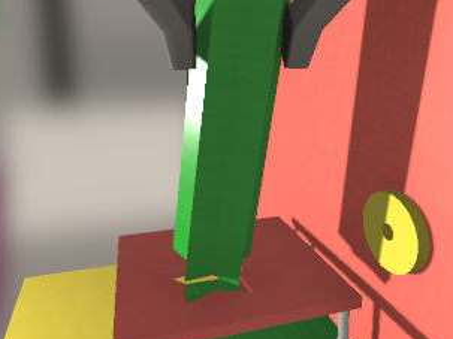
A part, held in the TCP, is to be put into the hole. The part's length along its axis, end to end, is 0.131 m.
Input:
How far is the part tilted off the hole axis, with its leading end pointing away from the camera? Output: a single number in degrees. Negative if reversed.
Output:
8
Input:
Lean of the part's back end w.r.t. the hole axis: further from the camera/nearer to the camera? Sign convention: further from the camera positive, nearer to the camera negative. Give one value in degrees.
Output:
-8
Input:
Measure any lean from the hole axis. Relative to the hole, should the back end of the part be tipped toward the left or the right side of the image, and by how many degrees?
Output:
Toward the left side, 7 degrees
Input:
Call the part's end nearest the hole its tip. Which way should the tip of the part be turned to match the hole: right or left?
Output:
Right
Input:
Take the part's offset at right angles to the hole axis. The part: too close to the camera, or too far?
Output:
Too close
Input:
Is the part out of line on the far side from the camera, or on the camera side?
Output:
On the camera side, 4.9 mm.
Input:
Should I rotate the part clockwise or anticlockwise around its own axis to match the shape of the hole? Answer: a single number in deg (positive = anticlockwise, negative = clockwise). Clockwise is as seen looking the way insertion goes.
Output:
13
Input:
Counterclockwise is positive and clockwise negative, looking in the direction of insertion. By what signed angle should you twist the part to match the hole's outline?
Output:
+13°
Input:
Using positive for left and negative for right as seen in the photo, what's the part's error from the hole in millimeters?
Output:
-1.4 mm
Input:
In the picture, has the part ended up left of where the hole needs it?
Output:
No
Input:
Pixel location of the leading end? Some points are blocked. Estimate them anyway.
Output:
(211, 259)
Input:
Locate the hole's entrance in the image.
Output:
(209, 273)
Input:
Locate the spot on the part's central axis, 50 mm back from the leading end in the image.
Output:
(223, 165)
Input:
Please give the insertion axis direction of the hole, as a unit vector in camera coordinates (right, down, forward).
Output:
[0.01, 0.99, 0.14]
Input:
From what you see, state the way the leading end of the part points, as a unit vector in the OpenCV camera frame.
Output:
[-0.12, 0.95, 0.27]
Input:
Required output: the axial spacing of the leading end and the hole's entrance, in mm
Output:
10.1 mm
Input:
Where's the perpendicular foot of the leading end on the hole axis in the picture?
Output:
(209, 254)
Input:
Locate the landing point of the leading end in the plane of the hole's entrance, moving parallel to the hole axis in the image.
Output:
(212, 278)
